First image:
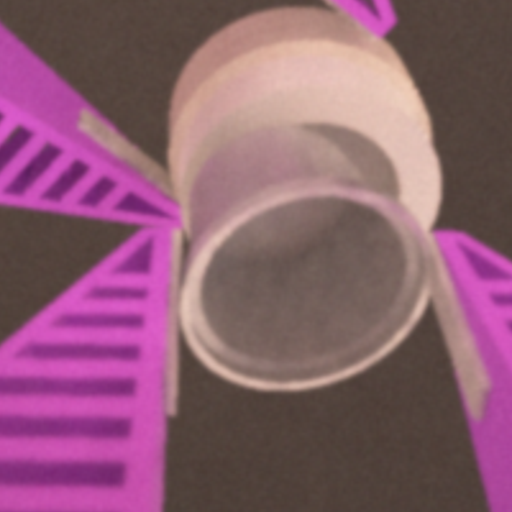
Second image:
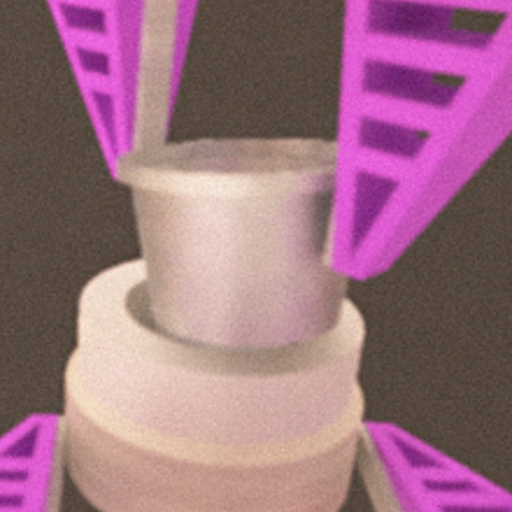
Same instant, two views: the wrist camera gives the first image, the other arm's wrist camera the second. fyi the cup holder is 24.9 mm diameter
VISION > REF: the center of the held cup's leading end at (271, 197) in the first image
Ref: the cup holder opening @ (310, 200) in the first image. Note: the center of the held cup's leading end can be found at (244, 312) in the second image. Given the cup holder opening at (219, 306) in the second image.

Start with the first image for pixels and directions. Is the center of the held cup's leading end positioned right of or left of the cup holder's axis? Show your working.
Leading end at (271, 197), cup holder at (310, 200)
Gap along the axis ≈ 1.9 mm
Pushed straight in, it lands at (269, 189)
Its miss has a component of 37.6 px left
Scale that way ≈ 7.29 px/mm
Offset = 37.6 / 7.29 = 5.2 mm
Final answer: Left
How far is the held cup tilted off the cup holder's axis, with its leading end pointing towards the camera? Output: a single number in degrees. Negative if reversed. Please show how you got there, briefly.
Leading end at (271, 197)
10 mm back along its center line: (289, 244)
If it were straight, that would be at (278, 244)
The difference has a component of 2.5 px away from the camera
At about 6.4 px/mm, that's 2.5 / 6.4 = 0.4 mm
Its rear end leans asin(0.4 / 10) = 2° that way, so its leading end points towards the camera
Final answer: +2
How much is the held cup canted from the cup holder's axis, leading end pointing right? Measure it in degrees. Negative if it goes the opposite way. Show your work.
Leading end at (271, 197)
10 mm back along its center line: (289, 244)
If it were straight, that would be at (278, 244)
The difference has a component of 10.4 px right
At about 8.03 px/mm, that's 10.4 / 8.03 = 1.3 mm
Its rear end leans asin(1.3 / 10) = 7° that way, so its leading end points left
Final answer: -7
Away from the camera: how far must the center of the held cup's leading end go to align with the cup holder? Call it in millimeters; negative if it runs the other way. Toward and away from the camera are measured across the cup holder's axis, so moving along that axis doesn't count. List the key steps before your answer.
The first image: leading end at (271, 197), cup holder at (310, 200)
The second image: leading end at (244, 312), cup holder at (219, 306)
Let g be the gap along the axis, d the offset away from the first image's camera, and s the offset to the right in the first image
s ≈ -5.2 mm
In the first image it looks -1.5 mm out along the axis: 0.59 g + 0.8 d + 0.03 s = -1.5
In the second image it looks -0.4 mm out along the axis: 0.91 g + 0.36 d + 0.19 s = -0.4
Solving: g = 1.9 mm, d = -3.0 mm
Final answer: +3.0
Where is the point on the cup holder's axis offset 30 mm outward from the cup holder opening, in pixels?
(348, 365)
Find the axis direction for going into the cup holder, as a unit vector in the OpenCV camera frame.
[-0.02, -0.45, 0.89]
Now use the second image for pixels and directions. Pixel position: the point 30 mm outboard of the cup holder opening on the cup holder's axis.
(243, 70)
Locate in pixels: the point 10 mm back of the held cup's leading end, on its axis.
(245, 232)
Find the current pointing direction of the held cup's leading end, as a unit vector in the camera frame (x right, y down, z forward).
[0.03, 0.97, 0.26]
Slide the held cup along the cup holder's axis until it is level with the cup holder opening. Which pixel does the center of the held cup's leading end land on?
(243, 326)
